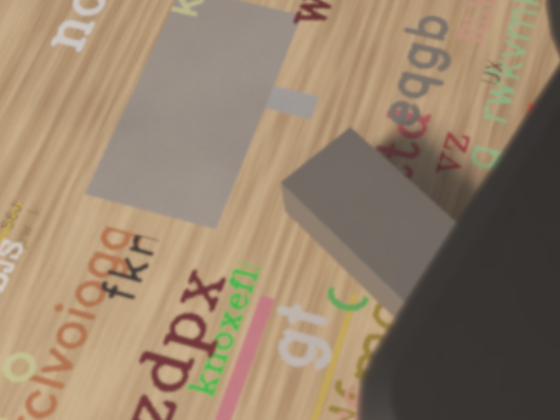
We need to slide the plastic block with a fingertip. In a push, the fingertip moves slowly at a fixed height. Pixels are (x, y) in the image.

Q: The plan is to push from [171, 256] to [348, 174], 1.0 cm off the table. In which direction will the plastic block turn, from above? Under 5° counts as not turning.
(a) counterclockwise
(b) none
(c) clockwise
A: c
